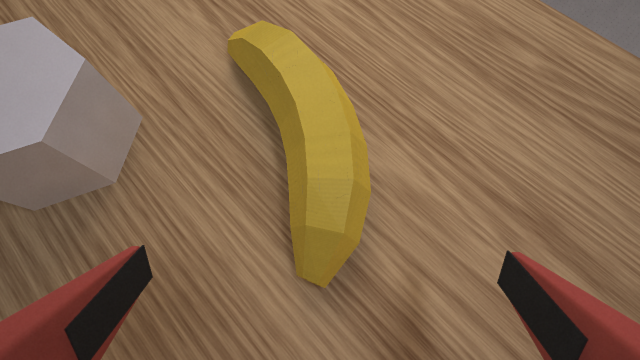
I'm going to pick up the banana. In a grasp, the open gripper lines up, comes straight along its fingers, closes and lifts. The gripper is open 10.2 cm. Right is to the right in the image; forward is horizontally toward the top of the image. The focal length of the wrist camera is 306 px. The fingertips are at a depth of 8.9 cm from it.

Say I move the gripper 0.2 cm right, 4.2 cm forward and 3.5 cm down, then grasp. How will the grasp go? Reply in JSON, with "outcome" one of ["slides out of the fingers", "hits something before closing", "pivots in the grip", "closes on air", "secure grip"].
{"outcome": "secure grip"}

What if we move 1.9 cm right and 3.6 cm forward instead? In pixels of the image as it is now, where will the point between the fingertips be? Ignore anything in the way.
(380, 152)

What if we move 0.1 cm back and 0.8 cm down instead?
(323, 271)

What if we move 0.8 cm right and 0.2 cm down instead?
(350, 264)
